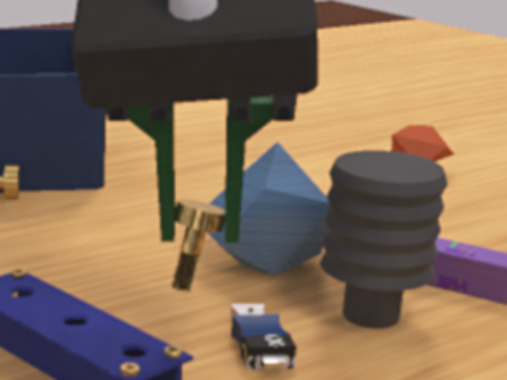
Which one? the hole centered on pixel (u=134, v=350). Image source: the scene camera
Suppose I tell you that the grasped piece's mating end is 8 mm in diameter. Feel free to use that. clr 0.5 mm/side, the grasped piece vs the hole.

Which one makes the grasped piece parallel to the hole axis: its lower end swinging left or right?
right

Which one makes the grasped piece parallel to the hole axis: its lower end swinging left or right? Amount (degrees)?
11.7 degrees right

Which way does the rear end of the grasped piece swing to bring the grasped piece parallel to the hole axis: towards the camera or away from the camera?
towards

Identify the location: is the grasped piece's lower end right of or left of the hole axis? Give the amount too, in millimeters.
16 mm right

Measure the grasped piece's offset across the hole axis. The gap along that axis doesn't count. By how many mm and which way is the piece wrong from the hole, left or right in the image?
16 mm right

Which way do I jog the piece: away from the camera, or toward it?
toward
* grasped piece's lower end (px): x=180, y=289
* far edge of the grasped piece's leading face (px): x=180, y=286
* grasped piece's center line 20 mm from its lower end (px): x=193, y=239
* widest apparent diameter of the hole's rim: 24 px
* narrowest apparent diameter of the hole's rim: 11 px
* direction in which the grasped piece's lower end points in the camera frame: [-0.24, 0.94, 0.23]
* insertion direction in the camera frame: [-0.04, 0.92, 0.38]
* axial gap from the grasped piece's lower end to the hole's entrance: 19 mm
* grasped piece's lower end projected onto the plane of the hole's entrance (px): x=178, y=333
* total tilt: 14.6 degrees
